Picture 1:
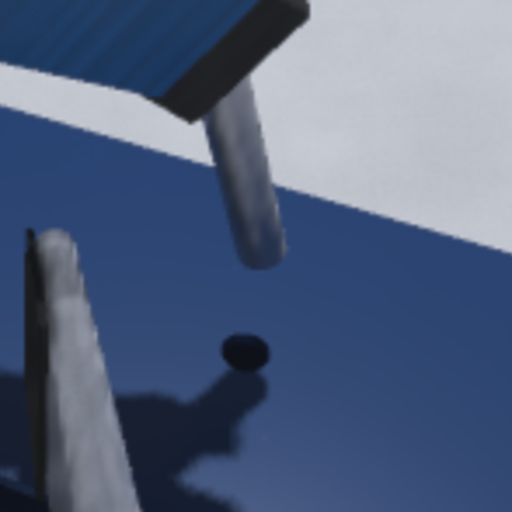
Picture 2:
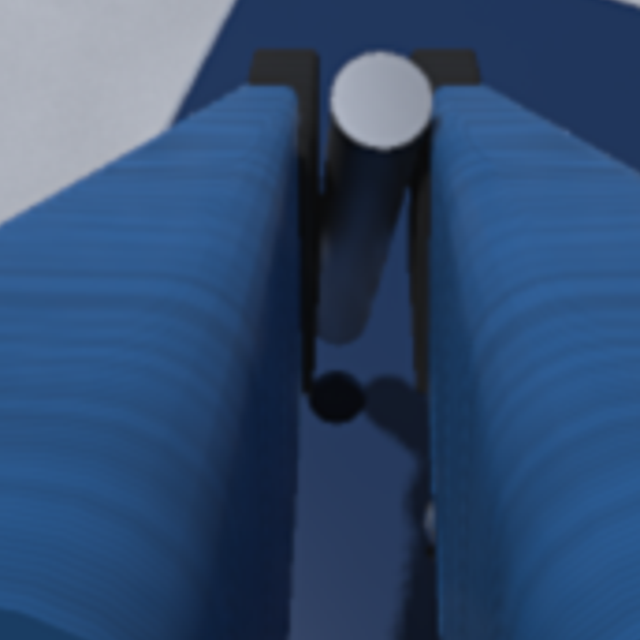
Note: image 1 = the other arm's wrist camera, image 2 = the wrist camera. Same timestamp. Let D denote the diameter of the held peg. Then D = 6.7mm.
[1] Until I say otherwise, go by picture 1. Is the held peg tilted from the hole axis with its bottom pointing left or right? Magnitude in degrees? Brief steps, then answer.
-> Bottom at (261, 250)
20 mm back along its center line: (238, 150)
If it were straight, that would be at (277, 144)
The difference has a component of 37.9 px left
At about 8.16 px/mm, that's 37.9 / 8.16 = 4.6 mm
Its tail end leans asin(4.6 / 20) = 13° that way, so its bottom points right
=> 13° right

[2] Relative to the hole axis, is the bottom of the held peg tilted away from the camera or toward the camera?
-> away
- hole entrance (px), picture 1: (245, 352)
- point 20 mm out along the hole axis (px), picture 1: (258, 262)
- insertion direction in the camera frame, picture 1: [0.05, 0.71, 0.70]
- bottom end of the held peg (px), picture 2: (337, 315)
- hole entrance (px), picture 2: (336, 397)
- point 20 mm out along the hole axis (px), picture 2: (337, 325)
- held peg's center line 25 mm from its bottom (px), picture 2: (349, 257)
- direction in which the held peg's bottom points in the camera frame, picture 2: [-0.06, 0.41, 0.91]
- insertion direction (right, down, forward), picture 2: [-0.02, 0.62, 0.79]
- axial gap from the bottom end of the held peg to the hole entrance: 22.3 mm
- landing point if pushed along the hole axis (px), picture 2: (336, 396)
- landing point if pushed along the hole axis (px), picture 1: (246, 352)
